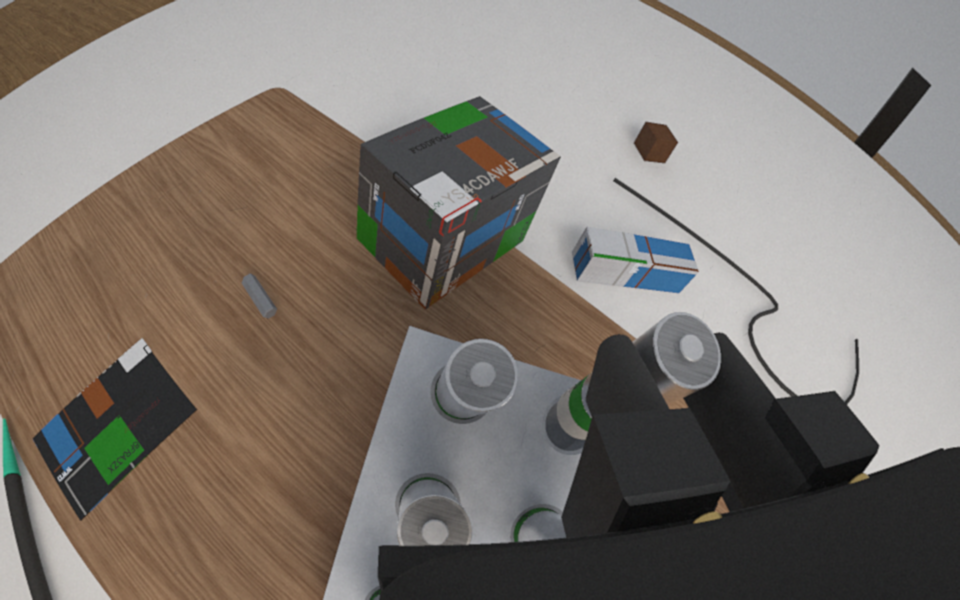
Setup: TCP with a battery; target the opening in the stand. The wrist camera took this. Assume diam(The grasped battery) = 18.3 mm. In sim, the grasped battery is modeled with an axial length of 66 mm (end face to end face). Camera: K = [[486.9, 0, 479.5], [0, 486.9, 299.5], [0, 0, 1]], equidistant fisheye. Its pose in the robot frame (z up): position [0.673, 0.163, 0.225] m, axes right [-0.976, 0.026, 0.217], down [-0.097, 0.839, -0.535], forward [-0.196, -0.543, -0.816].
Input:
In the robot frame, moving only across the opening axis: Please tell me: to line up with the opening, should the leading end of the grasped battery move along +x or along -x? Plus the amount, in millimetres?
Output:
0.0 mm
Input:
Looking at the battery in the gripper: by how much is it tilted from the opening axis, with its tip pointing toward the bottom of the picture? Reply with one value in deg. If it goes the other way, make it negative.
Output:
8
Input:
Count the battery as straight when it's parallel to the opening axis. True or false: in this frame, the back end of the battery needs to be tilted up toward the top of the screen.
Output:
False
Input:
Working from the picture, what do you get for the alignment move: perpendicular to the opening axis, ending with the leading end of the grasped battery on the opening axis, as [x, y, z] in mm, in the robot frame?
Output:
[0.0, 3.4, -1.1]
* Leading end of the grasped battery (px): (581, 412)
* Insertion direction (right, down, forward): [-0.14, 0.27, 0.95]
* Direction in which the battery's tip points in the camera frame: [-0.18, 0.42, 0.89]
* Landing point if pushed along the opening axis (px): (572, 414)
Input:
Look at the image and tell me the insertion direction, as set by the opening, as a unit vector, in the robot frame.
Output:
[-0.08, -0.29, -0.95]
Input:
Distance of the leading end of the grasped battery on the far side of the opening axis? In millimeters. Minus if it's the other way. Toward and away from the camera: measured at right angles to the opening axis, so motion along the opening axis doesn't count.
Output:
0.5
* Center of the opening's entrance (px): (572, 424)
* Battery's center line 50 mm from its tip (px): (656, 369)
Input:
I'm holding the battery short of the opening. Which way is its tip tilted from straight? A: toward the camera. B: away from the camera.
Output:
A
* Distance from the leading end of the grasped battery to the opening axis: 3.6 mm
